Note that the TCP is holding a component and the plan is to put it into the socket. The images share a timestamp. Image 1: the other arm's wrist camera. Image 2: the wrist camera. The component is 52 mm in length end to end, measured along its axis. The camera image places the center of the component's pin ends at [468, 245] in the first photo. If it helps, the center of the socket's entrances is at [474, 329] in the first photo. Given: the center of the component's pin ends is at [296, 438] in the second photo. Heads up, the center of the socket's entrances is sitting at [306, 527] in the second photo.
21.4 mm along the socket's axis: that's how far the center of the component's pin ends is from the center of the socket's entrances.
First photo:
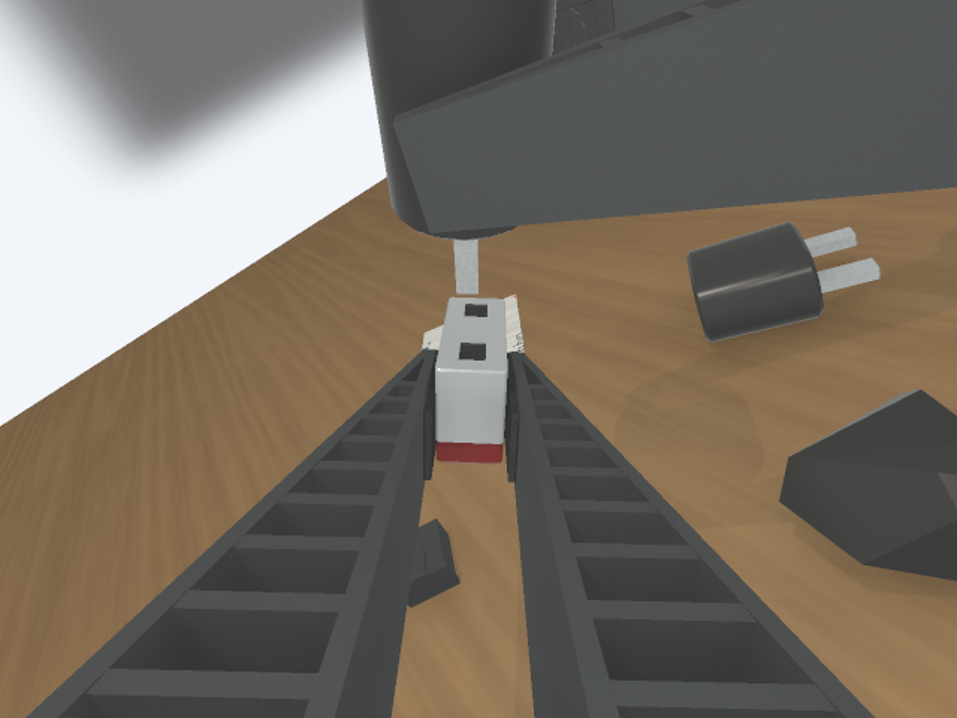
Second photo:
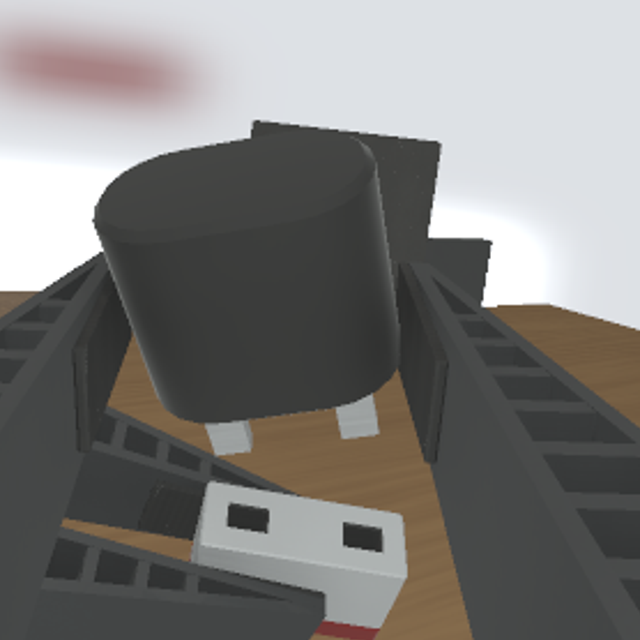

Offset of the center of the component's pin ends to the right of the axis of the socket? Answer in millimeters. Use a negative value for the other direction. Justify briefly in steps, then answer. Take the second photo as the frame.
Tip at [296, 438], socket at [306, 527]
Gap along the axis ≈ 21.4 mm
Pushed straight in, it lands at [271, 514]
Its miss has a component of 36.4 px to the left
Scale that way ≈ 5.37 px/mm
Offset = 36.4 / 5.37 = 6.8 mm
So: -6.8
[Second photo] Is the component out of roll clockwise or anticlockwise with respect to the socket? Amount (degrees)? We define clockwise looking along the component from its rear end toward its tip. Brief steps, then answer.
Across its tip, its midline runs from [217, 449] to [378, 428]
Matched to the socket, that would run from [217, 447] to [378, 430]
So it's rolled about 2° anticlockwise
So: Anticlockwise, 2 deg
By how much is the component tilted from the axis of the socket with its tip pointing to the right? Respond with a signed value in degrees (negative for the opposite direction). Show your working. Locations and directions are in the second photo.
Tip at [296, 438]
50 mm back along its center line: [232, 187]
If it were straight, that would be at [376, 196]
The difference has a component of 138.1 px to the left
At about 7.17 px/mm, that's 138.1 / 7.17 = 19.3 mm
Its rear end leans asin(19.3 / 50) = 23° that way, so its tip points to the right
So: 23
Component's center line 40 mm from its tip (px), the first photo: [461, 26]
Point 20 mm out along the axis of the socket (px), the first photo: [476, 243]
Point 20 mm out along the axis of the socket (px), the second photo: [332, 457]
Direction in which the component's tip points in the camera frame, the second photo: [0.19, 0.80, 0.57]
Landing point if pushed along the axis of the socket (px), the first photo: [466, 341]
